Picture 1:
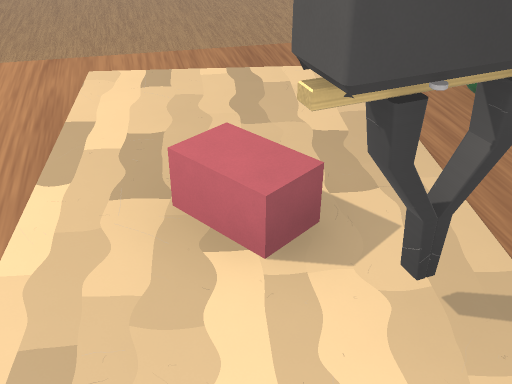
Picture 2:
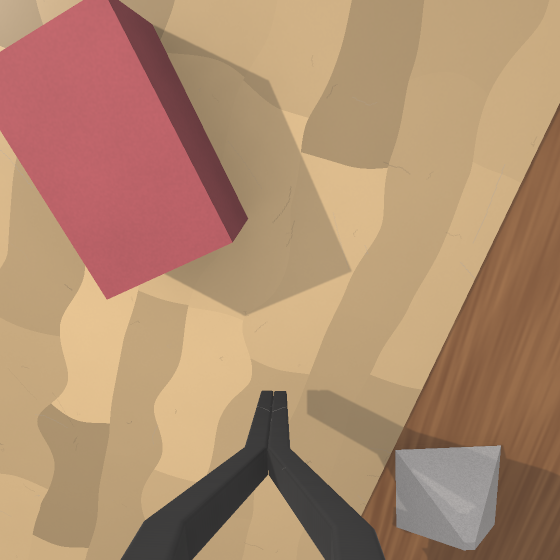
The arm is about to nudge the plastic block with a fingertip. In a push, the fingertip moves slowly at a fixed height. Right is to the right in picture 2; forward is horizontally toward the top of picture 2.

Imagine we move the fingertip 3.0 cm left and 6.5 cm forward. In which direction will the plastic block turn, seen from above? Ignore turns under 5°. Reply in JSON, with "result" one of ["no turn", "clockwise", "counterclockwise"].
{"result": "no turn"}

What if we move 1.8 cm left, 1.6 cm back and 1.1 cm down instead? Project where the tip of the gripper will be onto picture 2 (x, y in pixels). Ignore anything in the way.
[227, 421]

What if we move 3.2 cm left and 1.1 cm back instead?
[181, 429]
